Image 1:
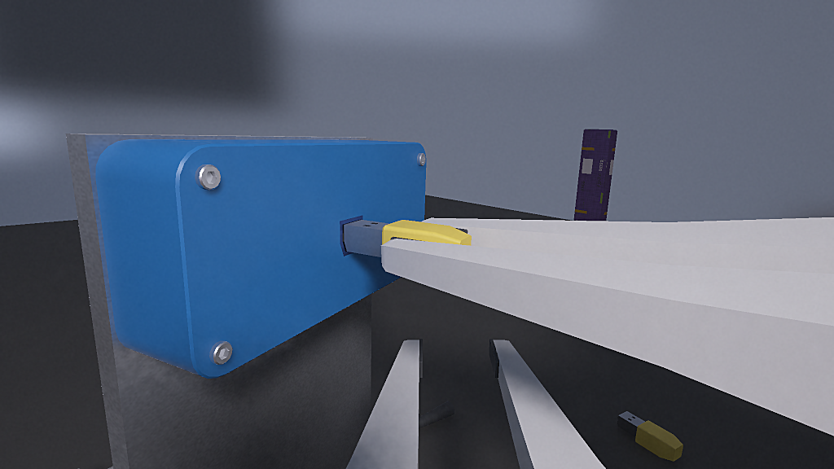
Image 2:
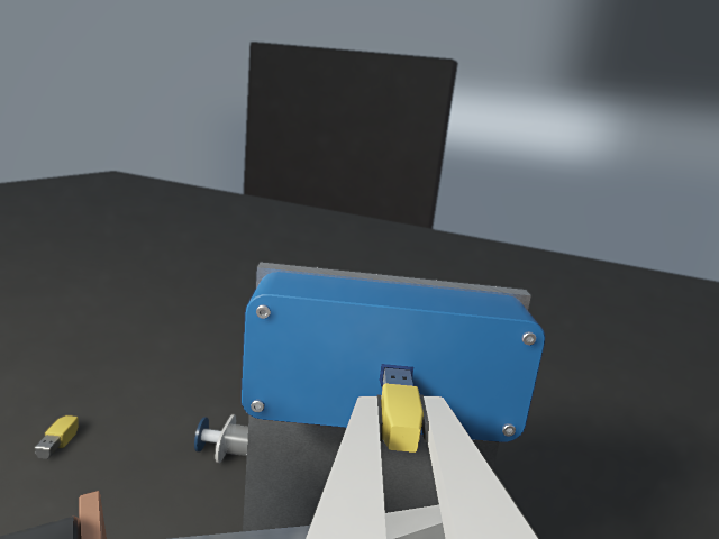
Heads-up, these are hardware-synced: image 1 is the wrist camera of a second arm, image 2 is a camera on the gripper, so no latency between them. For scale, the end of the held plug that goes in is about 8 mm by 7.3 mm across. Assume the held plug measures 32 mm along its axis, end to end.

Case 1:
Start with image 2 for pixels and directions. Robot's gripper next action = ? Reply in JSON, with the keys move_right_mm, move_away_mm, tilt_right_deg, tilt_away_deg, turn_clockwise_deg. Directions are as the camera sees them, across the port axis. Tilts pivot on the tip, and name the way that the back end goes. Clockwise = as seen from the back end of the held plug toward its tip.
{"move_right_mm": -0.1, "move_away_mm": 0.1, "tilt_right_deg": 0, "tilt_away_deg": 0, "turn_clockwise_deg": 0}
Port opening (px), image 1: (351, 235)
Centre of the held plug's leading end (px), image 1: (352, 235)
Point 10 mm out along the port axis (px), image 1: (384, 240)
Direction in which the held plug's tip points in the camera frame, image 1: [-0.90, -0.13, 0.42]
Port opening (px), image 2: (395, 378)
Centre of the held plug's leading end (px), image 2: (396, 378)
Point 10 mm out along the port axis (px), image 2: (397, 395)
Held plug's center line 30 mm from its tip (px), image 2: (403, 435)
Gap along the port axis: 0 mm
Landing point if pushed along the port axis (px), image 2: (395, 378)
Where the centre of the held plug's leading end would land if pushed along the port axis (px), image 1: (351, 235)
